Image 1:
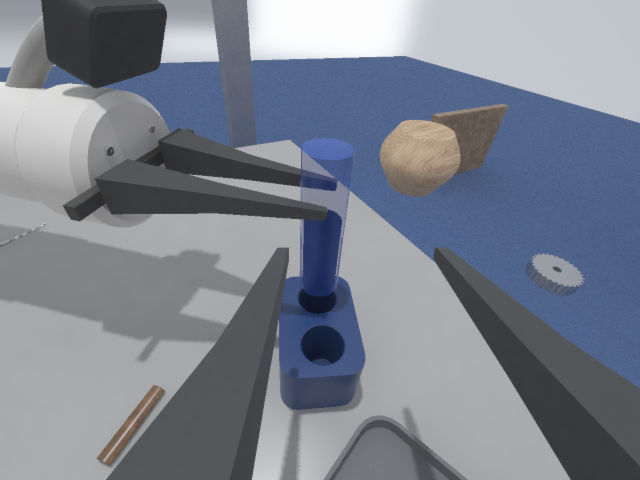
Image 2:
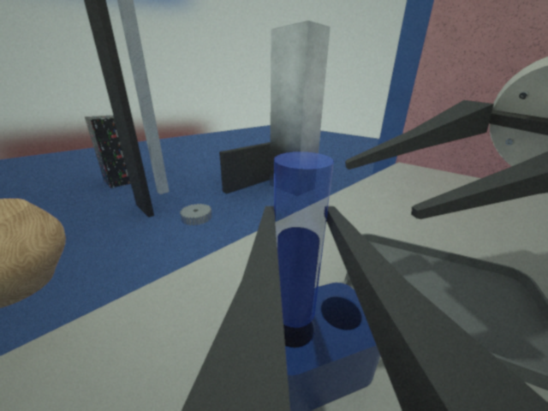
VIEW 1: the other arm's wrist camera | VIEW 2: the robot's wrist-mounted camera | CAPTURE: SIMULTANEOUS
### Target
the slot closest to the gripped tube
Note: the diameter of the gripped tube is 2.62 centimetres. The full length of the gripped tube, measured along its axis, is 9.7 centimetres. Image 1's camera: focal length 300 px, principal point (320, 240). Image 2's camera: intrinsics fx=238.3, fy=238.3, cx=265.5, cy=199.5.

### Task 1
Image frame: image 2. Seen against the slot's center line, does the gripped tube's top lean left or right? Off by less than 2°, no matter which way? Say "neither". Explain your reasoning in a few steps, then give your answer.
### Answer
Lower end at (293, 309)
50 mm back along its center line: (298, 244)
If it were straight, that would be at (298, 243)
The difference has a component of 0.3 px left
At about 1.88 px/mm, that's 0.3 / 1.88 = 0.2 mm
Its top leans asin(0.2 / 50) = 0° that way
So: neither

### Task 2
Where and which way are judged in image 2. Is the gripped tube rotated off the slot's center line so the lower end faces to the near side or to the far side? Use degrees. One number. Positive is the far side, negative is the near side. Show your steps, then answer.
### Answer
Lower end at (293, 309)
50 mm back along its center line: (298, 244)
If it were straight, that would be at (298, 243)
The difference has a component of 1.2 px to the near side
At about 1.09 px/mm, that's 1.2 / 1.09 = 1.1 mm
Its top leans asin(1.1 / 50) = 1° that way, so its lower end points to the far side
So: 1

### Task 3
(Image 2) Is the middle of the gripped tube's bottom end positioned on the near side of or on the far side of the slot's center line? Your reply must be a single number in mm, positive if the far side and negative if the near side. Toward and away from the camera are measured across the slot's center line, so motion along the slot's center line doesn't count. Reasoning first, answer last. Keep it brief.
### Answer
Image 2: lower end at (293, 309), slot at (292, 326)
Image 1: lower end at (318, 282), slot at (317, 297)
Let g be the gap along the axis, d the offset away from image 2's camera, and s the offset to the right in image 2
s ≈ 0.1 mm
In image 2 it looks 9.5 mm out along the axis: 0.61 g + 0.79 d = 9.5
In image 1 it looks 10.0 mm out along the axis: 0.63 g - 0.23 d - 0.74 s = 10.0
Solving: g = 15.9 mm, d = -0.3 mm
So: -0.3

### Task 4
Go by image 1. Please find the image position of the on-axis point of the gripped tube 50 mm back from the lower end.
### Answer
(322, 224)

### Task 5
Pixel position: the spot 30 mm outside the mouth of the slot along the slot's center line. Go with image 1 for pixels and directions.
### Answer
(320, 268)

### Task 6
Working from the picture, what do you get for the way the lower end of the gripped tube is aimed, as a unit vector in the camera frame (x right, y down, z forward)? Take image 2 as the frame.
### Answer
[0.01, 0.90, 0.44]

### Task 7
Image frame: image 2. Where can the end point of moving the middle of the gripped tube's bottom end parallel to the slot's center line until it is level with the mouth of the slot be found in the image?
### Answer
(292, 326)

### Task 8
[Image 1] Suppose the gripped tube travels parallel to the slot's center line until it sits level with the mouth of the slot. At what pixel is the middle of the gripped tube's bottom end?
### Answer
(317, 297)
